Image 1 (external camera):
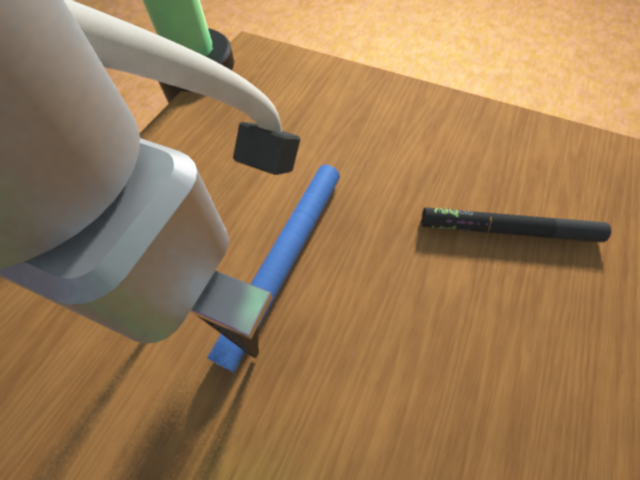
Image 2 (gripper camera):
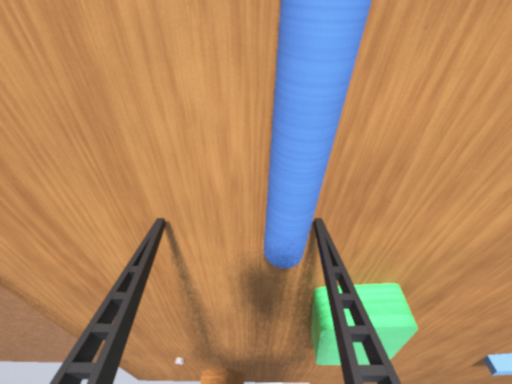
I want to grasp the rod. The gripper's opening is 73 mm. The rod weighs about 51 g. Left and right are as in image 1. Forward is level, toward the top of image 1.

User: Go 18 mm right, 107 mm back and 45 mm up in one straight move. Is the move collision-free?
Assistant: Yes
